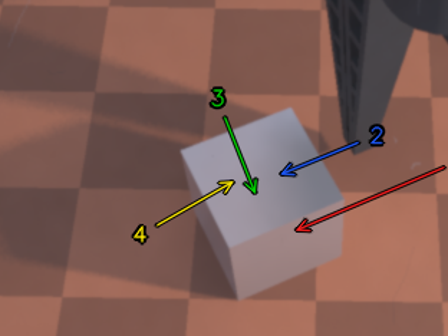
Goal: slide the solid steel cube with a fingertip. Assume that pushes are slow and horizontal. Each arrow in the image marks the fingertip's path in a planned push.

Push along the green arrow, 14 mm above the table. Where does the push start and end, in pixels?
From (224, 117) to (254, 192)

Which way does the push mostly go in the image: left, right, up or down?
down

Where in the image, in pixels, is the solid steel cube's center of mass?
(264, 205)

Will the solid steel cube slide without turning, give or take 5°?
Yes
